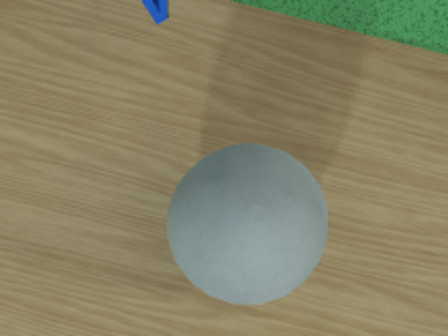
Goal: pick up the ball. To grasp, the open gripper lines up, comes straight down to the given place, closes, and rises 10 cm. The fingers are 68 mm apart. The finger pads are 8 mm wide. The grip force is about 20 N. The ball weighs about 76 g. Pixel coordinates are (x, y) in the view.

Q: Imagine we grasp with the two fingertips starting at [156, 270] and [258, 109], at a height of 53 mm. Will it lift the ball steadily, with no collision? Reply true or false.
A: false
